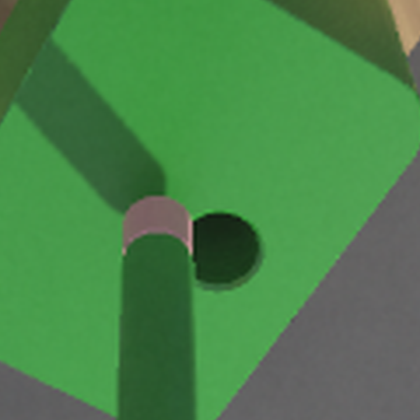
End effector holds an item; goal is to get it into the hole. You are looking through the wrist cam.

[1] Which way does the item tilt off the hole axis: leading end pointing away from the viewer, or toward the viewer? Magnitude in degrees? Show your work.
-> If it were straight, the item would be seen about 27° from end-on
It's seen about 31° from end-on
Its rear end leans 31 - 27 = 4° away from the viewer, so its leading end points toward the viewer
=> 4 deg toward

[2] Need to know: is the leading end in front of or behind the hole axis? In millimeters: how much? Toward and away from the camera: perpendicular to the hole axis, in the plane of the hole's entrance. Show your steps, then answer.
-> Leading end at (157, 222), hole at (218, 251)
Gap along the axis ≈ 3.1 mm
Pushed straight in, it lands at (157, 212)
Its miss has a component of 39.7 px toward the viewer
Scale that way ≈ 6.09 px/mm
Offset = 39.7 / 6.09 = 6.5 mm
=> 6.5 mm in front

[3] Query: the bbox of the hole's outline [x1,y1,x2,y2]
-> [177, 214, 258, 286]

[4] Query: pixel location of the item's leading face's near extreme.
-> (156, 198)

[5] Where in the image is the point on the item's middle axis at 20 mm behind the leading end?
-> (157, 300)

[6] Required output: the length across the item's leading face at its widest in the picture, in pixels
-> 55

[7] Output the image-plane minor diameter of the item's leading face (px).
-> 47

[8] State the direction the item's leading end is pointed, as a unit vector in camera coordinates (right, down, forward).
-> [0.00, -0.64, 0.77]

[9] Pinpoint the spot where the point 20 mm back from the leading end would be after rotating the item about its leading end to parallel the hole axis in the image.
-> (156, 292)

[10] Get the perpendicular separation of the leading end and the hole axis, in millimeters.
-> 11.0
